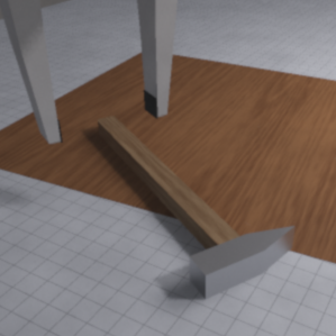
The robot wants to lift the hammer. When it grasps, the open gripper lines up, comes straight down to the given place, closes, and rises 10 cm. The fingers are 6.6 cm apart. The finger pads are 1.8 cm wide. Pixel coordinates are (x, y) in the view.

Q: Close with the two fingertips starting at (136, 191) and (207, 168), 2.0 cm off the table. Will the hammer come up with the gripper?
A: No.
